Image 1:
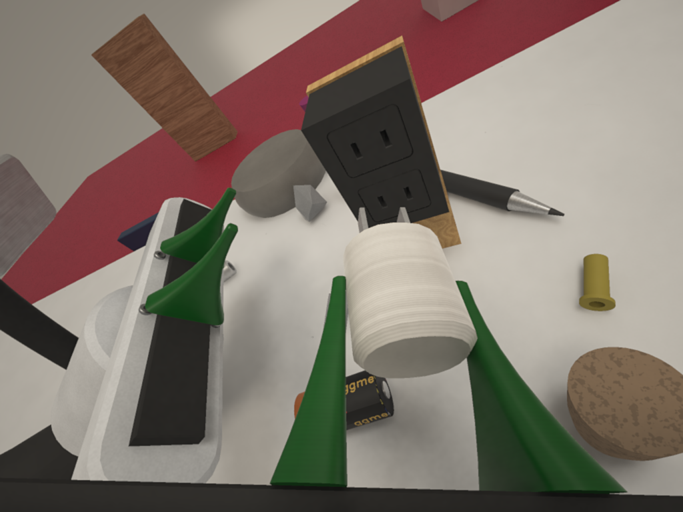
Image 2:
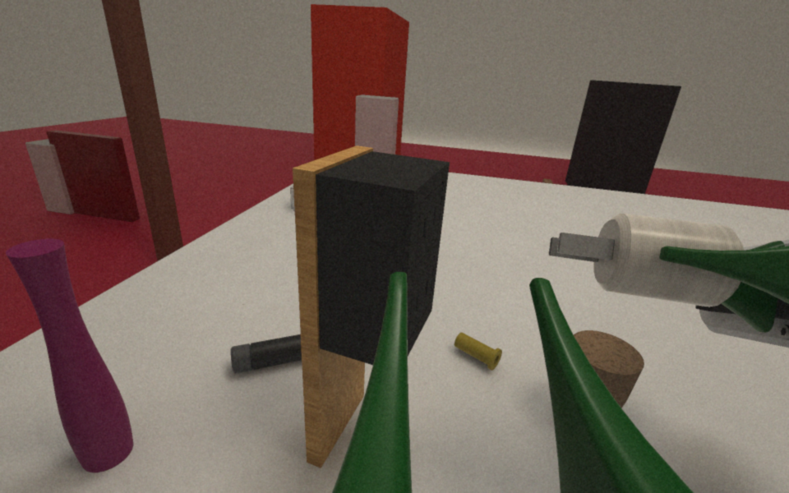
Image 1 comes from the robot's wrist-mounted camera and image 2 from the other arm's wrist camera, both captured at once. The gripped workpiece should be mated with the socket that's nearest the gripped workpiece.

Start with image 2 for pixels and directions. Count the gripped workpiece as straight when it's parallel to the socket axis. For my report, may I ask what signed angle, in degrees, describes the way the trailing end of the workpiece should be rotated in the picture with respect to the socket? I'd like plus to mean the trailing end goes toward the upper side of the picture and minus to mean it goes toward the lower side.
-3°
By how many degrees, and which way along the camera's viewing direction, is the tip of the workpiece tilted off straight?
7° toward the camera
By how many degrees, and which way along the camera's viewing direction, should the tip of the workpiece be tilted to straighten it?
7° away from the camera
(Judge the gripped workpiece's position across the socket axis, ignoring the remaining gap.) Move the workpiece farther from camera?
No
